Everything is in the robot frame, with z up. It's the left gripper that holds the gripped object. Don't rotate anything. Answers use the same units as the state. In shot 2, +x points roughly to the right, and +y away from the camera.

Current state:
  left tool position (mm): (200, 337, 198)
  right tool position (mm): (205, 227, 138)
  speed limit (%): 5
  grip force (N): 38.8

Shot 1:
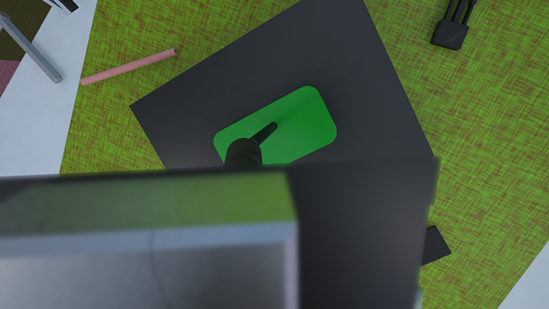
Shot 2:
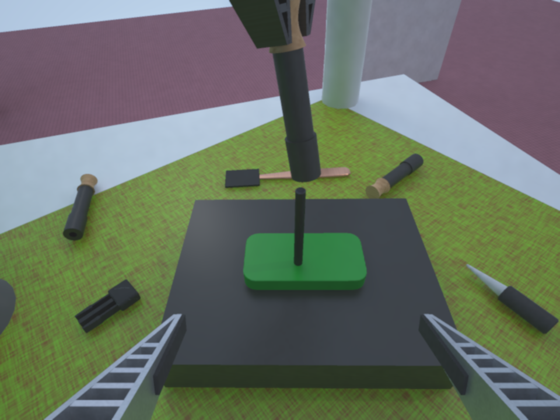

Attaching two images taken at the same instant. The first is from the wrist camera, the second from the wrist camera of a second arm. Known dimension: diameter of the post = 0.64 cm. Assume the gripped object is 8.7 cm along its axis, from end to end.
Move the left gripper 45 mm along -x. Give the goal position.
(155, 337, 198)

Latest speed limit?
5%
